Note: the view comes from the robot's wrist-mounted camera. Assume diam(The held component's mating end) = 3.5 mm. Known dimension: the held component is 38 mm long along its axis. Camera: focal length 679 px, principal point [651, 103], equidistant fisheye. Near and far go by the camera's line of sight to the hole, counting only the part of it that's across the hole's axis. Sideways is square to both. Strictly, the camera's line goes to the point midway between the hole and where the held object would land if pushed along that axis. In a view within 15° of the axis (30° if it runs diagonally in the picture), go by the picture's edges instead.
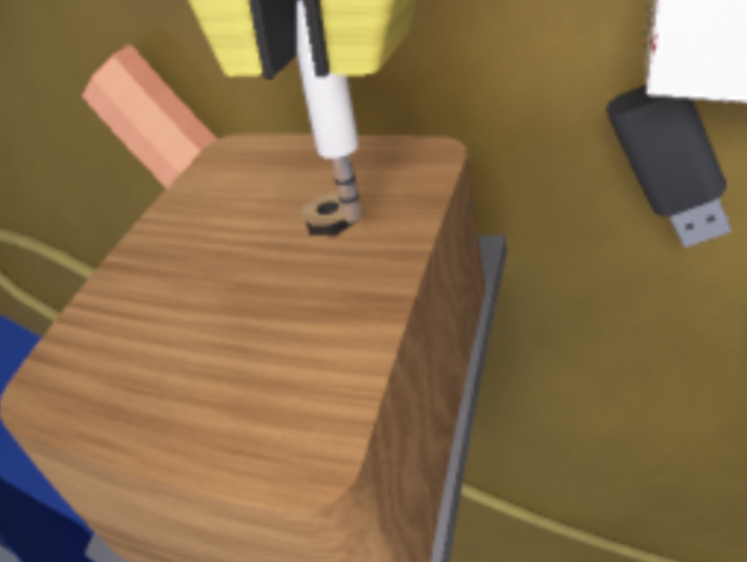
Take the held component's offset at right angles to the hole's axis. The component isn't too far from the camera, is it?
No, it isn't.
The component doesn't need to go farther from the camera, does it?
Yes, it does.
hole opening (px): [327, 208]
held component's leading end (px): [354, 218]
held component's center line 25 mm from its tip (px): [325, 83]
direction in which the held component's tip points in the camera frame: [-0.02, 0.90, 0.44]
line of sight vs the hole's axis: 58 deg
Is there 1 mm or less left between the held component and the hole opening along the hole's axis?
yes
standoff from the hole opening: 0.1 mm
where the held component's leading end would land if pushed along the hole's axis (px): [354, 219]
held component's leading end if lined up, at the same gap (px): [327, 207]
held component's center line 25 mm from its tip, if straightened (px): [325, 83]
